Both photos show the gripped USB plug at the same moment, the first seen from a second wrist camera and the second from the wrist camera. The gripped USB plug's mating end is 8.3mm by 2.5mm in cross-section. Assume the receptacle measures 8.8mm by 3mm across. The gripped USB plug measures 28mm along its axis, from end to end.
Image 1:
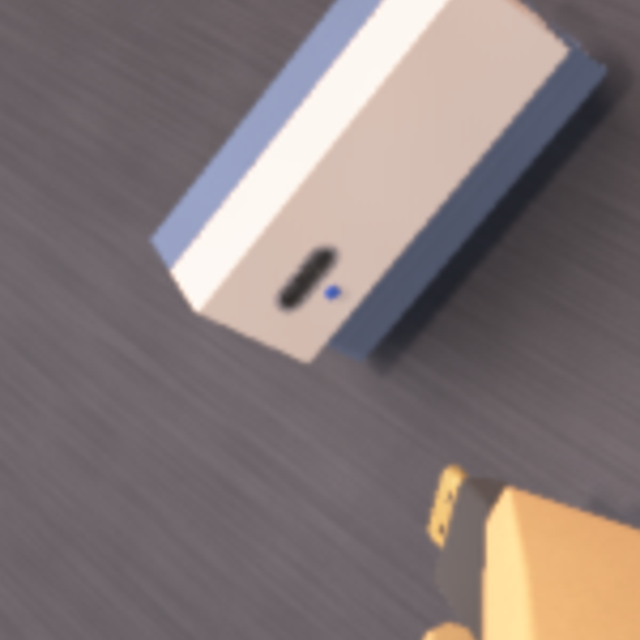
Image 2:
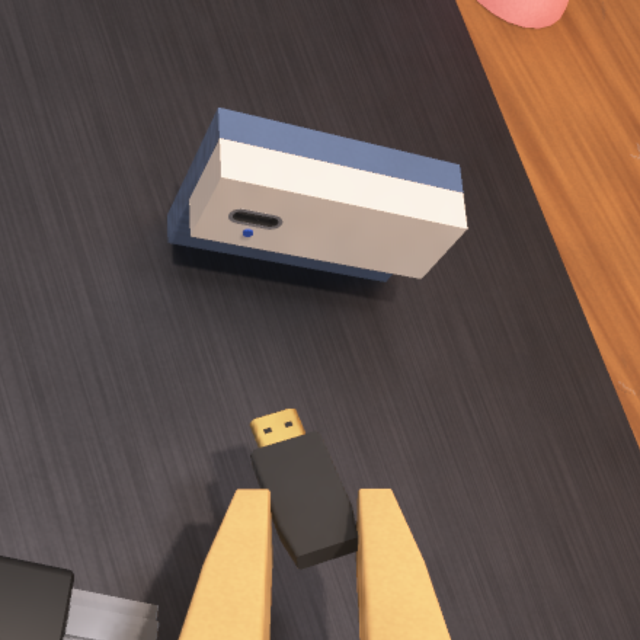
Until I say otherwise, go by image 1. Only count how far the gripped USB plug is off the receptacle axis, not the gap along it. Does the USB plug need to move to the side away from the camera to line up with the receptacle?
Yes
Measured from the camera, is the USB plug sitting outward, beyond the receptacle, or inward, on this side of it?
Inward
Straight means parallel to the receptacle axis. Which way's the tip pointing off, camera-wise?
Away from the camera.
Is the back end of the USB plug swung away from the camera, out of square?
No
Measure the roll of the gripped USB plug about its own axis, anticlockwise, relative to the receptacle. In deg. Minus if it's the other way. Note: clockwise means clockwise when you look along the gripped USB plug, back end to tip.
23
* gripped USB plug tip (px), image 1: (446, 501)
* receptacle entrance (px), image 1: (306, 278)
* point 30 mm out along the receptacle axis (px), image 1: (418, 440)
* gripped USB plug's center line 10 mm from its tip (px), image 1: (478, 543)
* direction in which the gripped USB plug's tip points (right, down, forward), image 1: [-0.37, -0.47, 0.80]
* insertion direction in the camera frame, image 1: [-0.49, -0.68, 0.54]
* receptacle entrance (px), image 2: (255, 219)
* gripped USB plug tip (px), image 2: (272, 417)
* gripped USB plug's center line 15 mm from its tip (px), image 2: (300, 486)
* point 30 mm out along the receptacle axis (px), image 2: (263, 365)
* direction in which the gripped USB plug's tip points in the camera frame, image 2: [-0.33, -0.79, 0.51]
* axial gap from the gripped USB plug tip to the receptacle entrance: 41.3 mm
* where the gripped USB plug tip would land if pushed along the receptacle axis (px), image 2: (261, 209)
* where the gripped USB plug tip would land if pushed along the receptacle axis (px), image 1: (287, 269)
